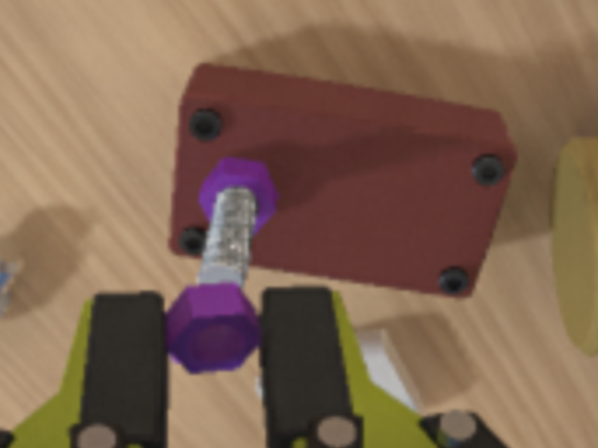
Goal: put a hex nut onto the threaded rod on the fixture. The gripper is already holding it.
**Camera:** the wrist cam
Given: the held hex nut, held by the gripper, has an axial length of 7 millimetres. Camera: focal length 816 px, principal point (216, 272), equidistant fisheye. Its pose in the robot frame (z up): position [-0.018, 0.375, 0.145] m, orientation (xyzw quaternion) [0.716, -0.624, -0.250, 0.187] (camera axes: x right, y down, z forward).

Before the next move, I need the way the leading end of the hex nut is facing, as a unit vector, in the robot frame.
[0.12, 0.31, -0.94]
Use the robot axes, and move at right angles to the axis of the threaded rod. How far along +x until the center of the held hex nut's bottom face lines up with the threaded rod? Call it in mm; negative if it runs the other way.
-2
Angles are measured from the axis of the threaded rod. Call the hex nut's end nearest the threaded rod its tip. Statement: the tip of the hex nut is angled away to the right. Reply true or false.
false
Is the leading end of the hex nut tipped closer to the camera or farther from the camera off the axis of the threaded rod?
Closer
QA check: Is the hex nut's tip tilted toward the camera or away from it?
The tip is tilted 6° toward the camera.
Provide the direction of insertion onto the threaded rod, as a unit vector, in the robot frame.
[0.00, 0.00, -1.00]
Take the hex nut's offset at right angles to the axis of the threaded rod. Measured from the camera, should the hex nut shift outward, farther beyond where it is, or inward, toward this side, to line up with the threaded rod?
Outward
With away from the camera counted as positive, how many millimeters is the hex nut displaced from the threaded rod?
-2 mm
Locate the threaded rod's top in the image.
(221, 283)
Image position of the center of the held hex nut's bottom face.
(208, 311)
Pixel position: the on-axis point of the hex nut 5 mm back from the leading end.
(214, 335)
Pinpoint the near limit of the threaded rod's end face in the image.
(224, 264)
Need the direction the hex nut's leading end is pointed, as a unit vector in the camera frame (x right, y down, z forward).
[-0.18, -0.69, 0.70]
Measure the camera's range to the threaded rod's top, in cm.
13.4 cm
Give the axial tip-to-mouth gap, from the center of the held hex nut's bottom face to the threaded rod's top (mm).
10
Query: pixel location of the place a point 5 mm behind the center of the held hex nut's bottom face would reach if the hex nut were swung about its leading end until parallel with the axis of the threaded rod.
(204, 332)
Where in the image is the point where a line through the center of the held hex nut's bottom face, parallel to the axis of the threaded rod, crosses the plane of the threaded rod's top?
(216, 274)
